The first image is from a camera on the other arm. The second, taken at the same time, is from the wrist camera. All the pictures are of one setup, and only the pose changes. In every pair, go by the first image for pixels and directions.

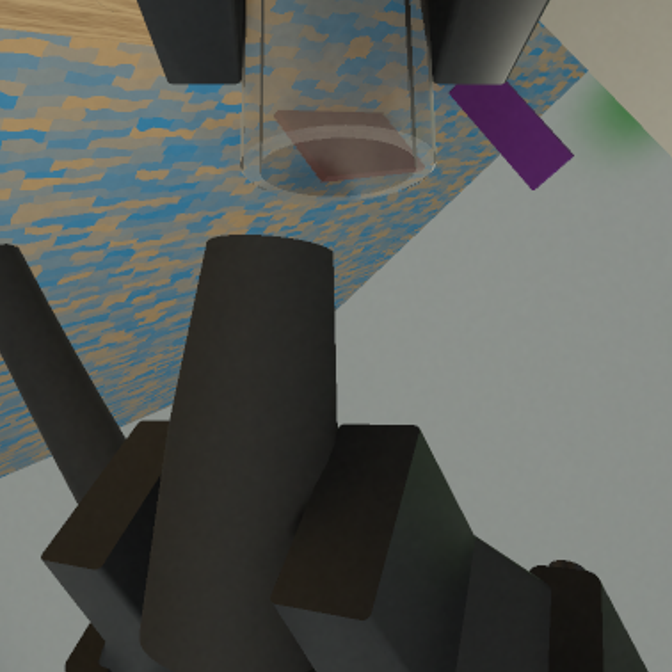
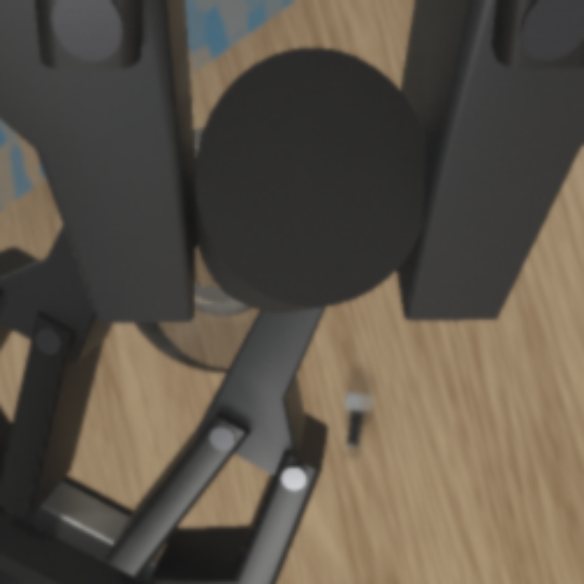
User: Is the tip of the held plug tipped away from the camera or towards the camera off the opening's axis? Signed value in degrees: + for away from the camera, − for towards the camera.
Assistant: -3
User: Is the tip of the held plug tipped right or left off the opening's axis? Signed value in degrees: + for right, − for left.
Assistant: 5
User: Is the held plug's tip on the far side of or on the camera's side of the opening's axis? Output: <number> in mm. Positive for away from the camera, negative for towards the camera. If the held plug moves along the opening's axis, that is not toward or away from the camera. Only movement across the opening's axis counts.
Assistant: -2
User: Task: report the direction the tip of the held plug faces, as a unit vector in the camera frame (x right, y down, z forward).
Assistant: [0.08, -0.98, 0.16]

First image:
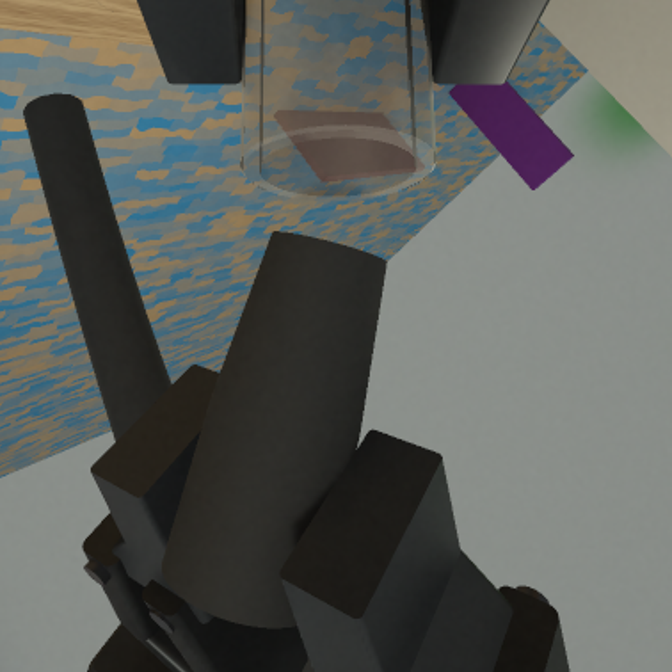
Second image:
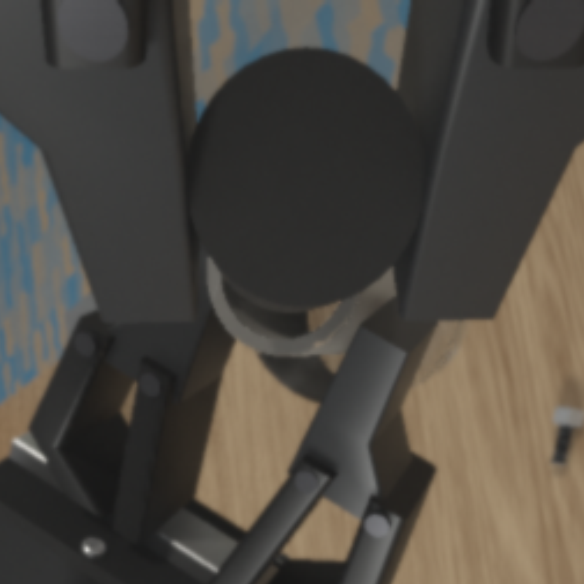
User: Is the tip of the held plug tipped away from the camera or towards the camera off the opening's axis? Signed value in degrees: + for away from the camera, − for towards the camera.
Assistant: -8
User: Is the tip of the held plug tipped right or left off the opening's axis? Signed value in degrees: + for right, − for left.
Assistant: 15
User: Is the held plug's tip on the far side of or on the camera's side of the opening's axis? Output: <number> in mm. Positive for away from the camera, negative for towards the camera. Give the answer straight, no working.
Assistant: 3
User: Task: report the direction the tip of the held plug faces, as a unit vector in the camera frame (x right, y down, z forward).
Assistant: [0.26, -0.97, 0.05]

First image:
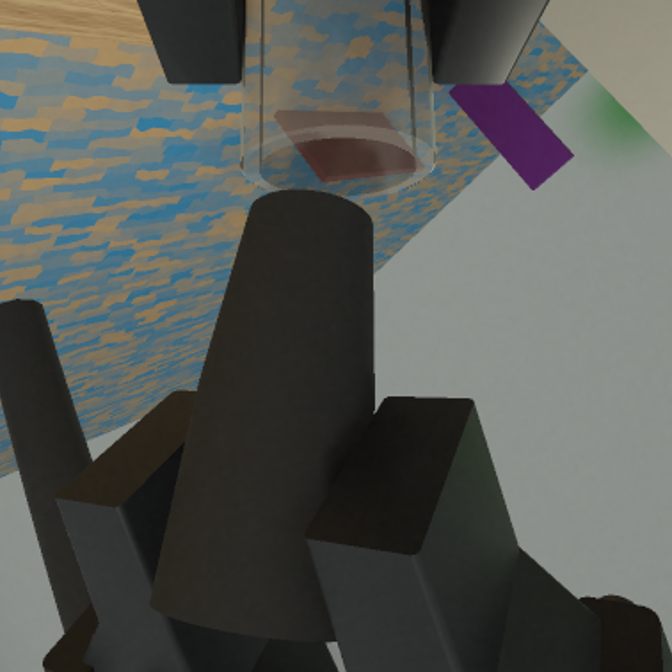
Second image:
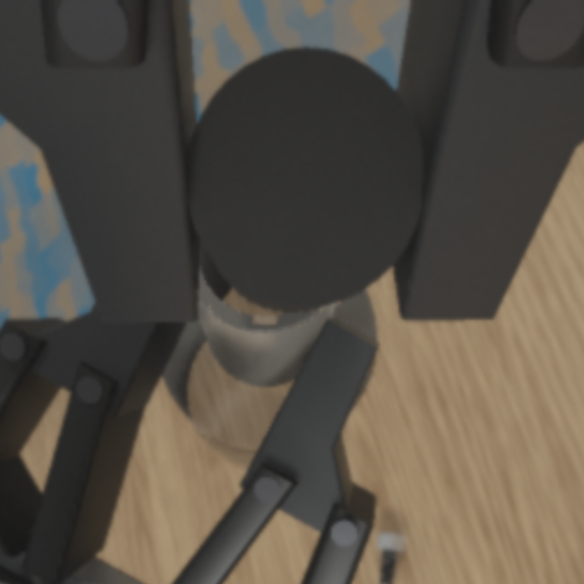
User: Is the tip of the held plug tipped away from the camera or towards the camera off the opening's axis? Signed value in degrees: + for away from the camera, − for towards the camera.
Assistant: 10
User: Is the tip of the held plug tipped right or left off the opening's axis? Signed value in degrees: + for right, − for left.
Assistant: 7
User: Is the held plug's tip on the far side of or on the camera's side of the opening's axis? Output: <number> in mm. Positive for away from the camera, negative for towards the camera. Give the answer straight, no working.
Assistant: -1
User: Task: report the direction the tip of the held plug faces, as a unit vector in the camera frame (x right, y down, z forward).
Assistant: [0.13, -0.92, 0.37]

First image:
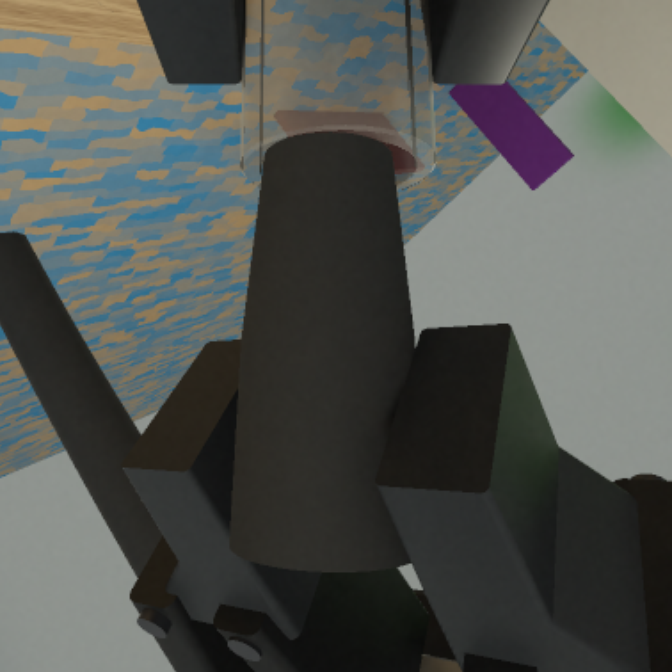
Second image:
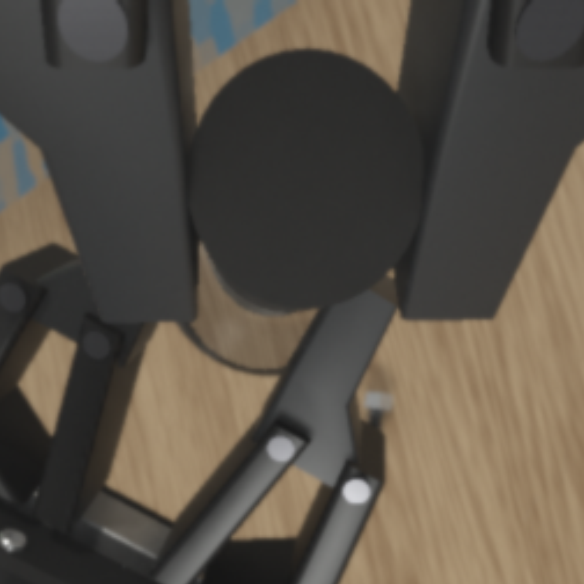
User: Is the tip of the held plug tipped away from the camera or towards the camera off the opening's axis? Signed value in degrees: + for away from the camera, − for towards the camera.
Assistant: 0
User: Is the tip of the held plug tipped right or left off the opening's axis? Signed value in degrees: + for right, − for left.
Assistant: 1
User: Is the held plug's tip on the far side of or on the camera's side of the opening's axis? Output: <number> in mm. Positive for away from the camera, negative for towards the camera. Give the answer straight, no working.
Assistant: -5
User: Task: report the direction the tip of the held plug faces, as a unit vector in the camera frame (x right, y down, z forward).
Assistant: [0.01, -0.98, 0.20]
